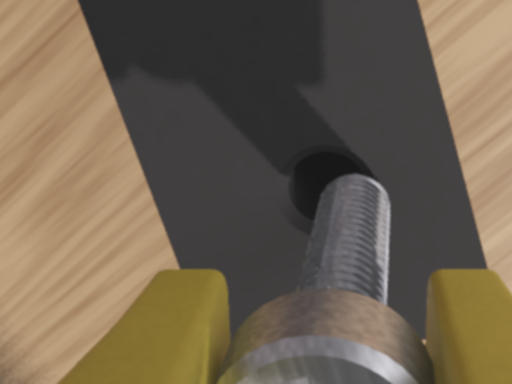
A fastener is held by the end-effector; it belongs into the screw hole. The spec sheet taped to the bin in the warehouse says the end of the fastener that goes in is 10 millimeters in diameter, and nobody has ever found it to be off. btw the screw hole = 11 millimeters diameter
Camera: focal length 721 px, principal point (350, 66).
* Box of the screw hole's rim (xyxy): [287, 156, 365, 228]
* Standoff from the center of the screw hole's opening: 0.3 mm
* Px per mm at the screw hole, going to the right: 7.2
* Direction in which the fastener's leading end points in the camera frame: [0.07, -0.24, 0.97]
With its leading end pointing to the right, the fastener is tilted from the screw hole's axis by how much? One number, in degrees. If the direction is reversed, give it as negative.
2
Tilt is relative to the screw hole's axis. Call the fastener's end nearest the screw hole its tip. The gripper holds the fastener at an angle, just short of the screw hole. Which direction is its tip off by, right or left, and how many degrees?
Right, 2 degrees
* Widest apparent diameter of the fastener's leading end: 69 px
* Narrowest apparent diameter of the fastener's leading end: 63 px
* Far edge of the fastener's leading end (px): (351, 236)
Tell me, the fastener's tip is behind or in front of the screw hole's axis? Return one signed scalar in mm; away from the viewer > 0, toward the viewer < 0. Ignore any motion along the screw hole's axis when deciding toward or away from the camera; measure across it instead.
1.4
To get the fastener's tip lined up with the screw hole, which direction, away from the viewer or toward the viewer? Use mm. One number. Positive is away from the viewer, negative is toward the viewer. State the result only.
-1.4
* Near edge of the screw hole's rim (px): (329, 155)
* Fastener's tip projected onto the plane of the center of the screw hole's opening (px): (354, 204)
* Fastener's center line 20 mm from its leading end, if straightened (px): (350, 285)
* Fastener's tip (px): (354, 205)
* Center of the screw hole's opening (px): (326, 192)
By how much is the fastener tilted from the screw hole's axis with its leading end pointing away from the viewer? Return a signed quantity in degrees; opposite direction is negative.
1
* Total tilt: 2 deg
